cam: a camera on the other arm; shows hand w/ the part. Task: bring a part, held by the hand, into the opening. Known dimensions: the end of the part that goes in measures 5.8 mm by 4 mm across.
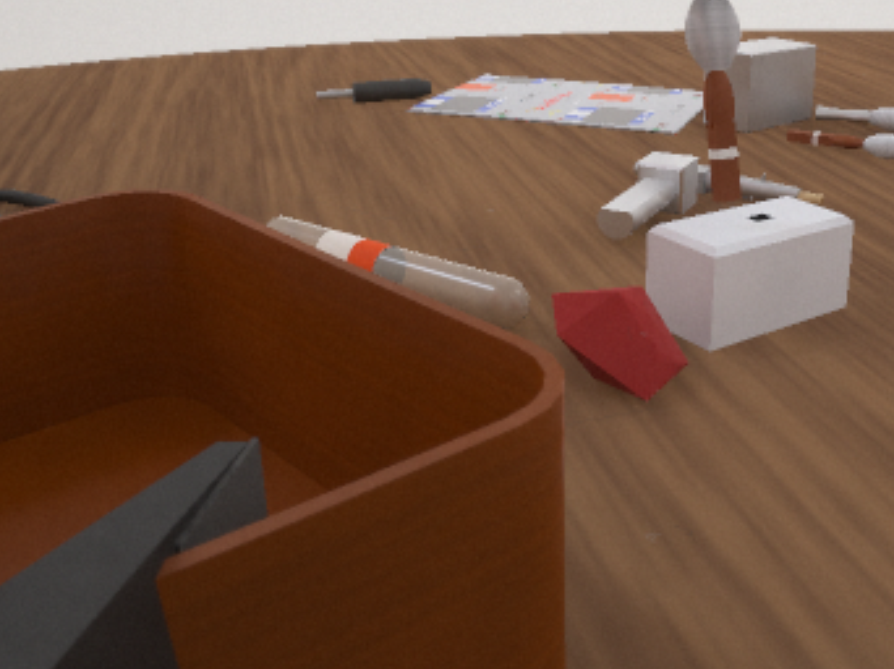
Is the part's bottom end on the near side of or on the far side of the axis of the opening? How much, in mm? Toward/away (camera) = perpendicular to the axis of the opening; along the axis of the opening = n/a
Hard to tell from this view: probably between 12.0 mm to the near side and 2.0 mm to the near side. A closer look or another angle would help.
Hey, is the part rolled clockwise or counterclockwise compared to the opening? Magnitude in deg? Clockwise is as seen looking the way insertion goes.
Hard to tell from this view: somewhere between 18° clockwise and 33° counterclockwise. I'd look again from closer, or from another side.
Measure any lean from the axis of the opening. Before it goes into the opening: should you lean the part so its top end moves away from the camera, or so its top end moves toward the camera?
toward
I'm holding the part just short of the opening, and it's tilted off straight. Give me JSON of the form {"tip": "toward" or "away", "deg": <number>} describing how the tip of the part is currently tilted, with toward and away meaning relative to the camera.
{"tip": "toward", "deg": 9}
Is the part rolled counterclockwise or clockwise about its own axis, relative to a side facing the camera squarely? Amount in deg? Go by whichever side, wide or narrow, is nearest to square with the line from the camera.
Unclear from this view: probably between 10° clockwise and 41° counterclockwise. A closer look or another angle would help.
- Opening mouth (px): (760, 217)
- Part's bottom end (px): (727, 200)
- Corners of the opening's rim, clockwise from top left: (745, 217), (762, 213), (775, 217), (757, 221)
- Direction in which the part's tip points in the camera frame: [0.09, 0.98, 0.20]
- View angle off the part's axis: 82°
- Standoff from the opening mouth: 6.2 mm
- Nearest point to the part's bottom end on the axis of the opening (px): (761, 193)
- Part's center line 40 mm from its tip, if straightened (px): (735, 38)
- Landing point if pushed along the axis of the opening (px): (725, 224)
